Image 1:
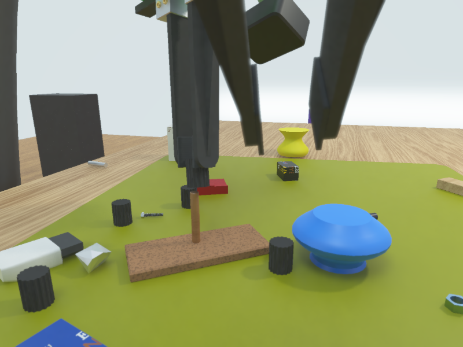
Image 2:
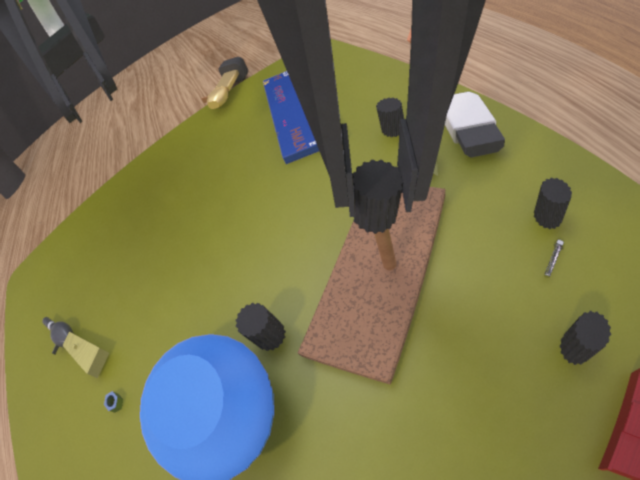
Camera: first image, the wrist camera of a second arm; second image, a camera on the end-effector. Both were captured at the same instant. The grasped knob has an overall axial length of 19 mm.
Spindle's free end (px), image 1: (194, 191)
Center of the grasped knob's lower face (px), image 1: (198, 186)
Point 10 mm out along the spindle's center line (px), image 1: (193, 177)
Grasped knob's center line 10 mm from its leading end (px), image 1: (197, 172)
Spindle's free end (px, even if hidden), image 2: (376, 211)
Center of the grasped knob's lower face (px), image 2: (374, 214)
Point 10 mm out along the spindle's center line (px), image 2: (371, 192)
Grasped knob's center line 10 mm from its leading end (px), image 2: (376, 197)
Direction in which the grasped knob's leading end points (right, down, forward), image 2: [0.08, 0.47, 0.88]
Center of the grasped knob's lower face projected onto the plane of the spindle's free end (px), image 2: (375, 219)
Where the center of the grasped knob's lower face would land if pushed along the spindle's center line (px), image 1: (198, 190)
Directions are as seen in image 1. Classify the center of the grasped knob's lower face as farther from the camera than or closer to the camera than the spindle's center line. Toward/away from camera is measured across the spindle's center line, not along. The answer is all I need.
Farther
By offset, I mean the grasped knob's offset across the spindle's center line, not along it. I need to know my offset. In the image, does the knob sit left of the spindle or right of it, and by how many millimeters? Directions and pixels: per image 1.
Right of it, 3.0 mm
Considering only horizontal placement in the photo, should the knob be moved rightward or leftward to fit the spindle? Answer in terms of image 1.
It should be moved leftward.
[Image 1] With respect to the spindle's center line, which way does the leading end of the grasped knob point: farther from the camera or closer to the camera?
Closer
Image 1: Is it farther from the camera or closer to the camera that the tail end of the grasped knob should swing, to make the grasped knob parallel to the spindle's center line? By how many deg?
14° closer
